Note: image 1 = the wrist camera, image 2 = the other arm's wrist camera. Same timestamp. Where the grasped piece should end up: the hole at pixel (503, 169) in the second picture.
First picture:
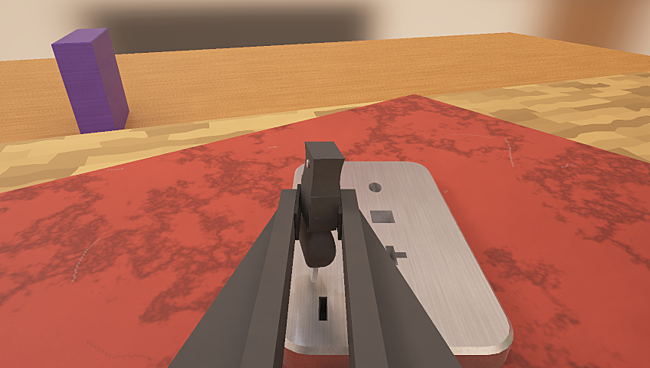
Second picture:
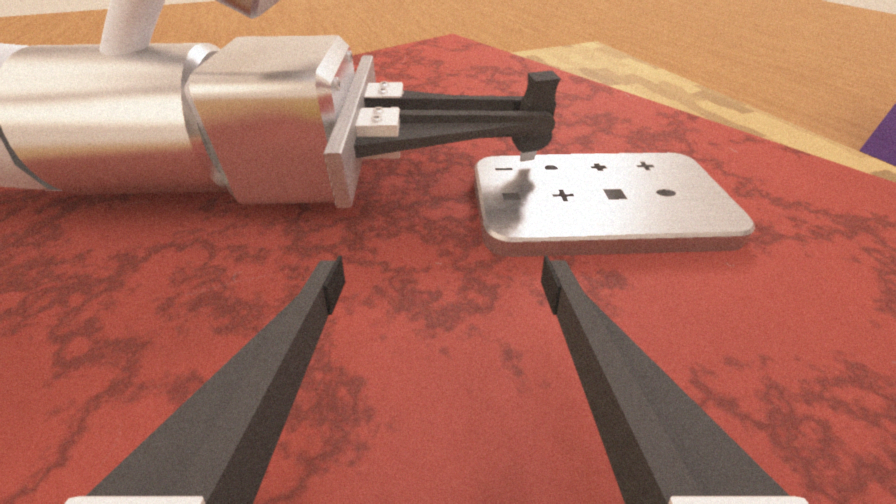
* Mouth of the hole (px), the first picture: [323, 308]
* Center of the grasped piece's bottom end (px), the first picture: [311, 273]
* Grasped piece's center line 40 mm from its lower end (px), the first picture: [323, 160]
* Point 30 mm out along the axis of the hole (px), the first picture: [323, 225]
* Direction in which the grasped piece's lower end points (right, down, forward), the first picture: [-0.09, 0.88, 0.46]
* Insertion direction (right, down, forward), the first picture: [0.00, 0.88, 0.48]
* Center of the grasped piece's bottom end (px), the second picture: [526, 160]
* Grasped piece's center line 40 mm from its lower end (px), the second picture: [542, 82]
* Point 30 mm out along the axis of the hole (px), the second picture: [510, 111]
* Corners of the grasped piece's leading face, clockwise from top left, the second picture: [519, 160], [533, 158], [534, 160], [520, 162]
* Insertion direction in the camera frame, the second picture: [0.00, 0.74, 0.68]
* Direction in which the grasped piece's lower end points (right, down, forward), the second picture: [-0.02, 0.67, 0.74]
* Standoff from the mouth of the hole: 2.5 mm
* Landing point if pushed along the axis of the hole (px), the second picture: [526, 164]
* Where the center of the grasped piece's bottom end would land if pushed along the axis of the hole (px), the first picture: [311, 279]
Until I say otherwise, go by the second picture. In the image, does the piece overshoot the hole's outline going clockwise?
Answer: No.
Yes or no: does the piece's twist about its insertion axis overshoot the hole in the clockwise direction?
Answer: No
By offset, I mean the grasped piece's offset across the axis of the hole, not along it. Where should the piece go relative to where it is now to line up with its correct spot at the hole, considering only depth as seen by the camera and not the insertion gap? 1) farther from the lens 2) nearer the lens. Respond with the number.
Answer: 2
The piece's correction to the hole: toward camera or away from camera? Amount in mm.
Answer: Toward camera, 6.2 mm.
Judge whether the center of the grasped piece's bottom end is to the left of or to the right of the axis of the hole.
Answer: Right
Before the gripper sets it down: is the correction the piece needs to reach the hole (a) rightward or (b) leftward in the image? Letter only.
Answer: b
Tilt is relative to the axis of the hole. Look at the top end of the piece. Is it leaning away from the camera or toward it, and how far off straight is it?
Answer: Toward the camera, 5 degrees
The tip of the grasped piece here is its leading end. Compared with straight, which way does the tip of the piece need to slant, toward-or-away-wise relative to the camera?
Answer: Toward the camera
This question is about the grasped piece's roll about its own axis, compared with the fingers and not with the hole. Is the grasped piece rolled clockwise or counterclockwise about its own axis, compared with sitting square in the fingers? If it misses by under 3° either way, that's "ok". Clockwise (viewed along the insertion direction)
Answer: Counterclockwise
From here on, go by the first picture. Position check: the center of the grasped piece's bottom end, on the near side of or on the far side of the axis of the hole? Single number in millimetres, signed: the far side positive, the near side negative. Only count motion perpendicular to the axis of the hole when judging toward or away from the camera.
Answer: 12.1
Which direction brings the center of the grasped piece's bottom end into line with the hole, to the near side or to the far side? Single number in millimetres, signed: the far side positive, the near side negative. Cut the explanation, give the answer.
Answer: -12.1
